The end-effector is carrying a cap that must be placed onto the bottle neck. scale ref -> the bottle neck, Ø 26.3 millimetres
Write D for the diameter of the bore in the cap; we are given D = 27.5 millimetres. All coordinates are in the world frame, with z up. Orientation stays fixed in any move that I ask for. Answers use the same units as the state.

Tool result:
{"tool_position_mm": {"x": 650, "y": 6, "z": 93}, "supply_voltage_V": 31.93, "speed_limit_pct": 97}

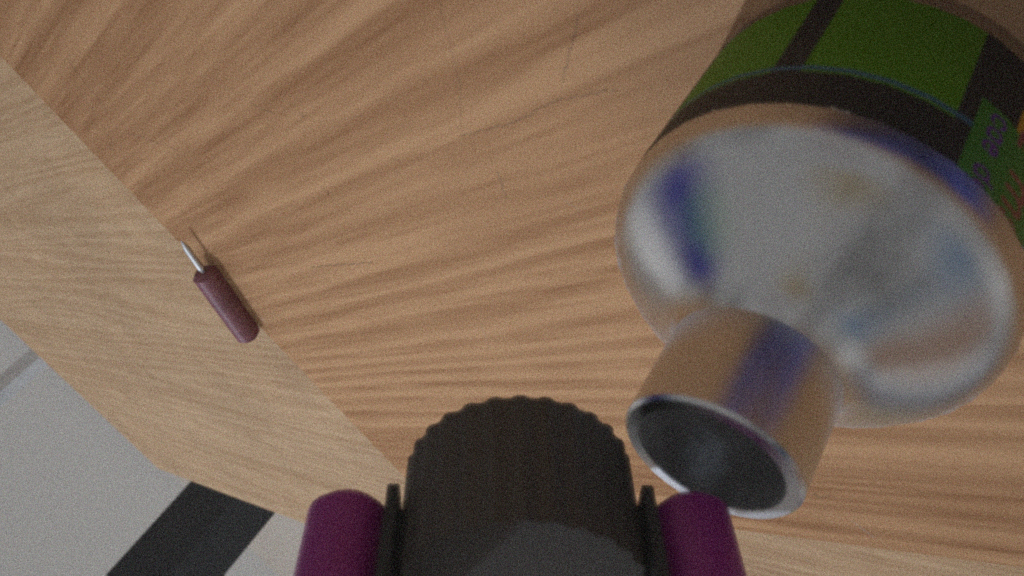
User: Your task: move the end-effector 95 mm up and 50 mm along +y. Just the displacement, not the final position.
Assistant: {"x": 0, "y": 50, "z": 95}

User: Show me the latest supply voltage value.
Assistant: 31.93 V
